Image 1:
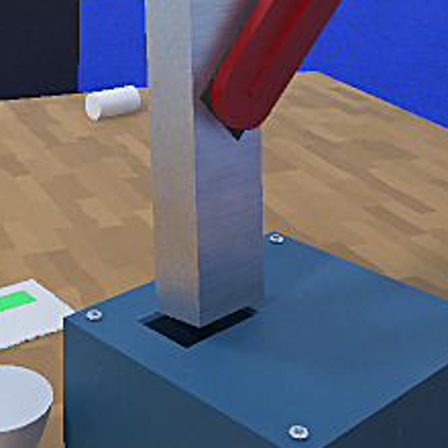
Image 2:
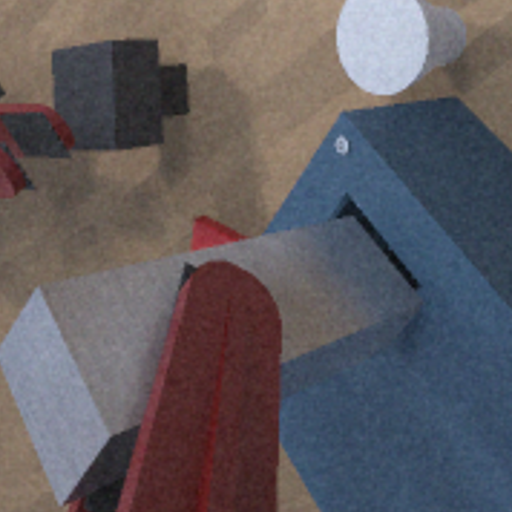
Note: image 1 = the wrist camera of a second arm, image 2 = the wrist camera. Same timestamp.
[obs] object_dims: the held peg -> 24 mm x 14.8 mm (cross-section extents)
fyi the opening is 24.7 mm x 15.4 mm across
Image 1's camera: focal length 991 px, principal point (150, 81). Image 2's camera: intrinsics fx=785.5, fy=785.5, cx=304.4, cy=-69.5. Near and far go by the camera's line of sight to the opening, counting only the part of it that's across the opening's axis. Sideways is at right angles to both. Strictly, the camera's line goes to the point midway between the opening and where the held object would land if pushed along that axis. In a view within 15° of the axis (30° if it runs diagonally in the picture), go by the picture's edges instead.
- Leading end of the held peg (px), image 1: (211, 304)
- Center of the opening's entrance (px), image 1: (199, 316)
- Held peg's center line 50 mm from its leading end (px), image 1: (205, 111)
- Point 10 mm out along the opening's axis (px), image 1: (200, 280)
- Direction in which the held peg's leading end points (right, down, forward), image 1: [0.04, 0.98, 0.17]
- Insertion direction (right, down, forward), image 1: [-0.02, 0.96, 0.26]
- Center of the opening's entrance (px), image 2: (363, 263)
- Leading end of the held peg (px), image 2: (369, 280)
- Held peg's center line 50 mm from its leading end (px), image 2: (211, 335)
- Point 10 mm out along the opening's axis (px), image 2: (335, 273)
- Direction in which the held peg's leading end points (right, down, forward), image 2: [0.61, 0.16, 0.77]
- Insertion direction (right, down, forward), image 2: [0.68, 0.08, 0.73]
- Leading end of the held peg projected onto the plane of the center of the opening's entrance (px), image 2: (374, 278)
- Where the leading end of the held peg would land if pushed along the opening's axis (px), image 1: (211, 311)
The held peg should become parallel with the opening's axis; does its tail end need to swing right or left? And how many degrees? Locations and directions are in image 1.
Right, 4°
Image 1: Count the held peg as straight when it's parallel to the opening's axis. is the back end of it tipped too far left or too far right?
left
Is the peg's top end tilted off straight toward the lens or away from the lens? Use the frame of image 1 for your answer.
Away from the lens, 5 degrees.
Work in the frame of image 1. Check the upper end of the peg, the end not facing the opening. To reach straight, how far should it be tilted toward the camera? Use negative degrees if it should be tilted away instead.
5°
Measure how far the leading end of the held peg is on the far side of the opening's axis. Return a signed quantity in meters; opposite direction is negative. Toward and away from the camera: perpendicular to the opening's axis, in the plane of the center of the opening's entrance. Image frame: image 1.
0.0028
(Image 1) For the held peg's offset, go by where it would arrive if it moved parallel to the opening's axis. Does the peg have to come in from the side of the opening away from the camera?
Yes
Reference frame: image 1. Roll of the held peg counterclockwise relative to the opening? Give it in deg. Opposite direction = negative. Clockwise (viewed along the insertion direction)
1
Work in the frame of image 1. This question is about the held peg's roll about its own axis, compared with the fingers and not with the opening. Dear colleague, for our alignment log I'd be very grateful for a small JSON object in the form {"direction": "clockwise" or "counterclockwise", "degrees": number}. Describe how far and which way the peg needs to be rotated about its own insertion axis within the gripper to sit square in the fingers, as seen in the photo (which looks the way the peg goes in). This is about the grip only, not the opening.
{"direction": "clockwise", "degrees": 3}
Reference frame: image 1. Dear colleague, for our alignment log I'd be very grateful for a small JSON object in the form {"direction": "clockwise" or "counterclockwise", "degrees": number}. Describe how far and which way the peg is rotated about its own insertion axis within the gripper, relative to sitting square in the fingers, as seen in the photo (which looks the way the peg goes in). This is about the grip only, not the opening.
{"direction": "counterclockwise", "degrees": 3}
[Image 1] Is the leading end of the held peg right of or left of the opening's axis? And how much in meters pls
Right, 0.0029 m
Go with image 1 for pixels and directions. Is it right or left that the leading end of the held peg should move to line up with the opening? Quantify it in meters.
Left, 0.0029 m
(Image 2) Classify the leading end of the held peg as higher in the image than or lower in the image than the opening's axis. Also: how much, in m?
Lower, 0.0037 m
